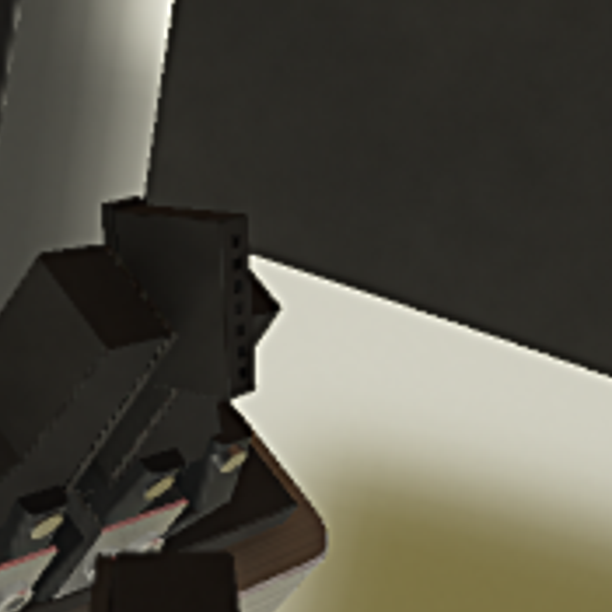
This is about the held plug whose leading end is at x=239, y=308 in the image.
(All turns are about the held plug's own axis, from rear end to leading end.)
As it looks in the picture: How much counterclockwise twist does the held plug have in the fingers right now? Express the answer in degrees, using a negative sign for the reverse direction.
+4
